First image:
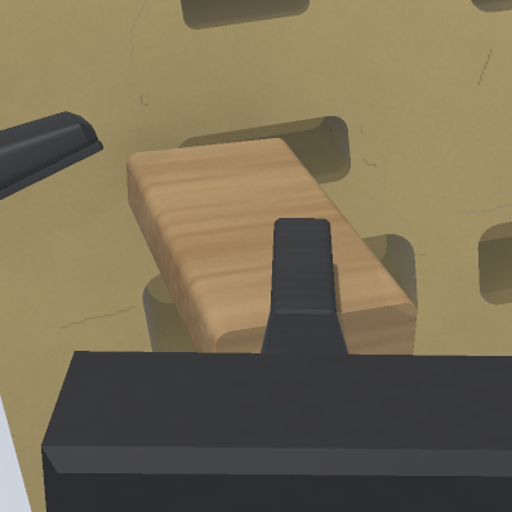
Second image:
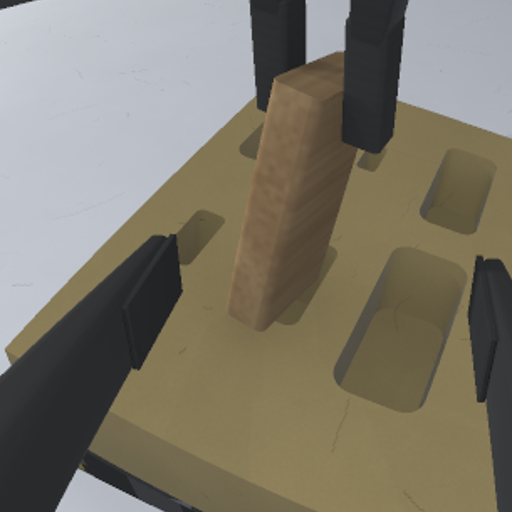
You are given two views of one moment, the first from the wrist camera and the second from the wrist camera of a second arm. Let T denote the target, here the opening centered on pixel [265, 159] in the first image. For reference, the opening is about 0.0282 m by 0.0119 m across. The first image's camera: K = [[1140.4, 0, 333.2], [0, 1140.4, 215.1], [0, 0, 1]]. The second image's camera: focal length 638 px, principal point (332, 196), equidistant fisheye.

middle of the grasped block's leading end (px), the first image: (208, 173)
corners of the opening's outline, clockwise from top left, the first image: (175, 139), (346, 113), (352, 178), (186, 206)
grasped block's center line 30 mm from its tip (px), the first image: (264, 263)
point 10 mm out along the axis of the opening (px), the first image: (274, 184)
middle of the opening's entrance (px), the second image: (295, 277)
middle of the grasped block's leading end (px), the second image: (274, 291)
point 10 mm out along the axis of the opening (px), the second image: (299, 247)
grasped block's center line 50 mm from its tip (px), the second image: (329, 82)
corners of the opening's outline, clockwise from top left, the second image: (297, 233), (341, 249), (294, 329), (245, 308)
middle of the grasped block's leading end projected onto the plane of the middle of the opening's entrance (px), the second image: (273, 303)
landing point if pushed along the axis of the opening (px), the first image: (206, 163)
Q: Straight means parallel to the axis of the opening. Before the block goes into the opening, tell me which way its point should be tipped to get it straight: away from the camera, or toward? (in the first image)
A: Away
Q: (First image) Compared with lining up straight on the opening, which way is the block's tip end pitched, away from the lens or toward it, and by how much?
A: Toward the lens, 4.8°
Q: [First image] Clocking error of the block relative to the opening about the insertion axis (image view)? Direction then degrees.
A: CW 7.3 deg
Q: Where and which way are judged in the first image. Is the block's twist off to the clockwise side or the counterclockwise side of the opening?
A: clockwise
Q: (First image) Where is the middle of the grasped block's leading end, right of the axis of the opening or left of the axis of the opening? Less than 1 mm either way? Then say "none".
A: left
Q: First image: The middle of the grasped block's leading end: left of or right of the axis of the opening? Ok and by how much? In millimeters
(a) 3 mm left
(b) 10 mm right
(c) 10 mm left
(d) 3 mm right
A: c
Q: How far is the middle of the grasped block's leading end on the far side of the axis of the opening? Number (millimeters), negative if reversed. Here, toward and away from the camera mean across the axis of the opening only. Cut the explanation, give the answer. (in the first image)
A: -2
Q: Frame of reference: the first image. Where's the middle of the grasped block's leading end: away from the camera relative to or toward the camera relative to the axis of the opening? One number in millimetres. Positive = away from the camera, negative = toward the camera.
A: -2
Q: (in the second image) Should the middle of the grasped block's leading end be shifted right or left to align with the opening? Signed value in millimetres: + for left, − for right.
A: -4
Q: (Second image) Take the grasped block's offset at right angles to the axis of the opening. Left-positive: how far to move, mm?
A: -4 mm
